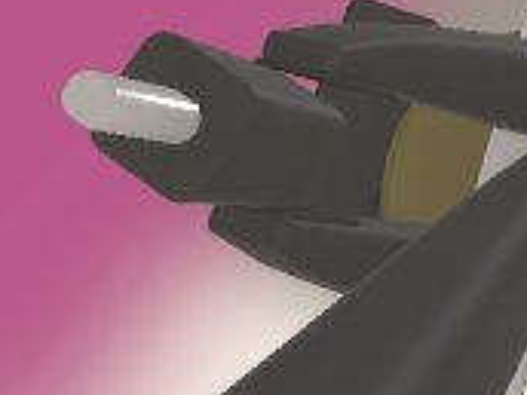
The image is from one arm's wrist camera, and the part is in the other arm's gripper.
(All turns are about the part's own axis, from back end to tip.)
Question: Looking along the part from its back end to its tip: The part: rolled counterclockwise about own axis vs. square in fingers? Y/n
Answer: yes
